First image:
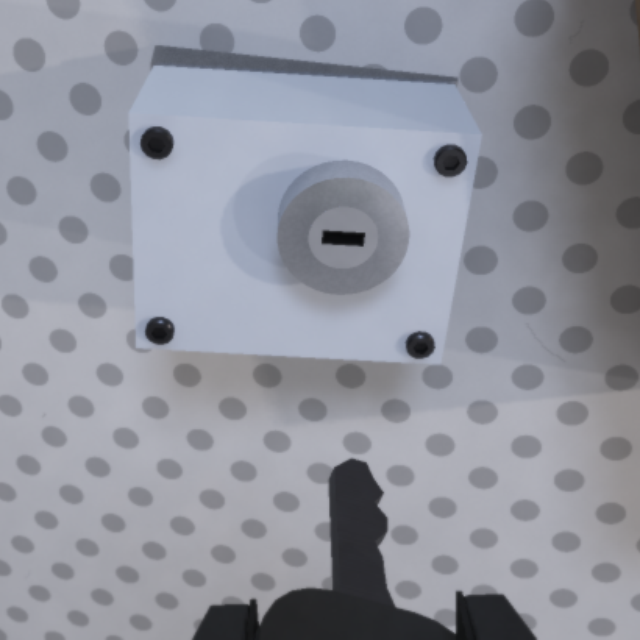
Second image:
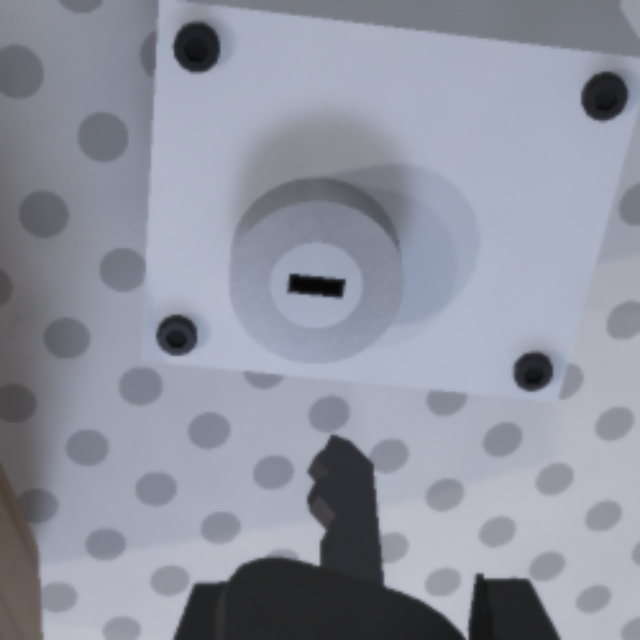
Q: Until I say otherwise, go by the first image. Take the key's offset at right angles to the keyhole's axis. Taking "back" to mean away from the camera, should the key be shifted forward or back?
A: forward
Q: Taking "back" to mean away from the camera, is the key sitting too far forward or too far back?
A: too far back
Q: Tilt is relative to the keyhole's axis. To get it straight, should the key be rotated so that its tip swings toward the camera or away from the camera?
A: Toward the camera
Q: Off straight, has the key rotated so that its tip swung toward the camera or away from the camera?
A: Away from the camera
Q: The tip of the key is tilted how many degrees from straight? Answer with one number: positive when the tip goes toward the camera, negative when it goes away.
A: -2°
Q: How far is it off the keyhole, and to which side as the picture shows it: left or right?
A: 1 mm to the left
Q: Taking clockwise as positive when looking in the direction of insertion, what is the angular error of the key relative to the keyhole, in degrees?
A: 16°
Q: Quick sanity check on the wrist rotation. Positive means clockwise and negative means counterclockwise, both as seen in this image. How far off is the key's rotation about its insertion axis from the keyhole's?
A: 16°
